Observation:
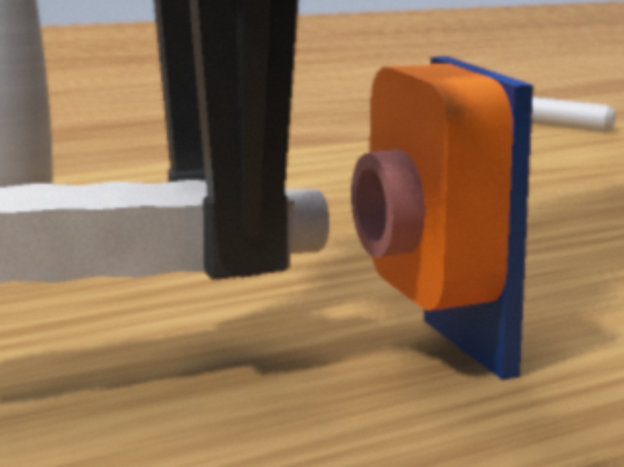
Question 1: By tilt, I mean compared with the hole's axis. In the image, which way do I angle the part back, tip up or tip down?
Tip up
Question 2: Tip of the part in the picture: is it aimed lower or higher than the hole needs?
lower
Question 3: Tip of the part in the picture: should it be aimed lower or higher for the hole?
higher
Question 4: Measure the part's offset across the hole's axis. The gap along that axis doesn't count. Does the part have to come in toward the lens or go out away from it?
in
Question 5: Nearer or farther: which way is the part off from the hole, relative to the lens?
Farther
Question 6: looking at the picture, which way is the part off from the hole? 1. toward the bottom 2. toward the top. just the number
1
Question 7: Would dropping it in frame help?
No
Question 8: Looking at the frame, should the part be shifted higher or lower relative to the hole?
Higher
